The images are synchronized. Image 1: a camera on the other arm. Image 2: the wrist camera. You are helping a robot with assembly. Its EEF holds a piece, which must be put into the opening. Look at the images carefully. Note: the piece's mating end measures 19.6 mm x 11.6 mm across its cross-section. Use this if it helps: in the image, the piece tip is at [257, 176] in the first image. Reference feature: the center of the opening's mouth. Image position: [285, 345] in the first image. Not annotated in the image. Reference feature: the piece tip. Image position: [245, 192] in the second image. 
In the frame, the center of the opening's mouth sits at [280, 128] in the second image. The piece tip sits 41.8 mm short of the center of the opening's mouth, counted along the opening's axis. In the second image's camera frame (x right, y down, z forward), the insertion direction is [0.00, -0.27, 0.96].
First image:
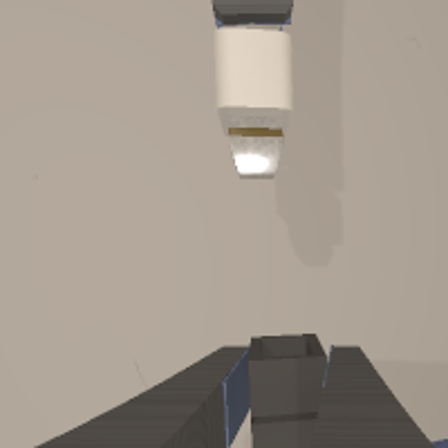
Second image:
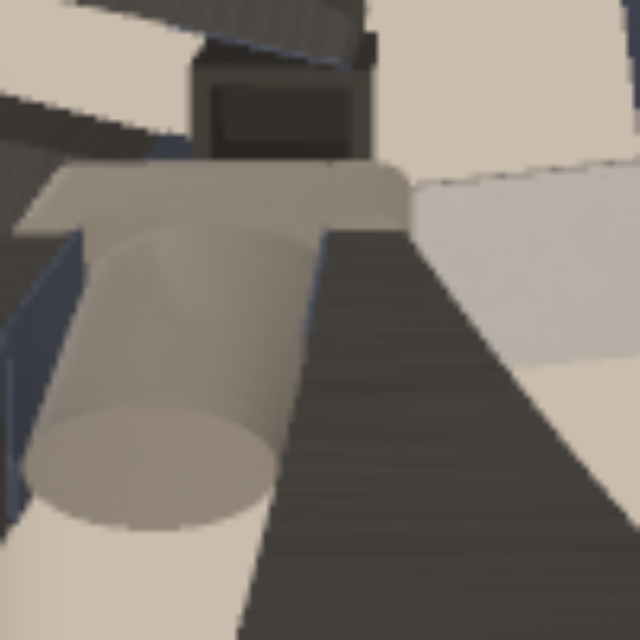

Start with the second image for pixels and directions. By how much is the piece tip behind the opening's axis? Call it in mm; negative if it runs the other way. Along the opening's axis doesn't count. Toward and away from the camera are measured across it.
-5.3

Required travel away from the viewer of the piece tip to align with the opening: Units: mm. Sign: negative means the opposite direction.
5.3
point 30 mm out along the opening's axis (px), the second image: [256, 201]
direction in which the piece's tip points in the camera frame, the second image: [0.00, -0.27, 0.96]
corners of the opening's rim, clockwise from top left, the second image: [209, 86], [350, 89], [350, 168], [211, 166]
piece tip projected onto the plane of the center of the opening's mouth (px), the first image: [263, 347]
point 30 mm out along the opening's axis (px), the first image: [282, 225]
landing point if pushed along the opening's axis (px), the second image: [280, 90]
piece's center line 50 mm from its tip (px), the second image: [172, 402]
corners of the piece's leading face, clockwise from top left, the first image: [239, 173], [275, 174], [273, 179], [240, 178]

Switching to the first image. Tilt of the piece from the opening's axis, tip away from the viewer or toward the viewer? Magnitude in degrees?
0°

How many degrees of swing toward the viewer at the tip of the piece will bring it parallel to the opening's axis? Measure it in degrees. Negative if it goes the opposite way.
0
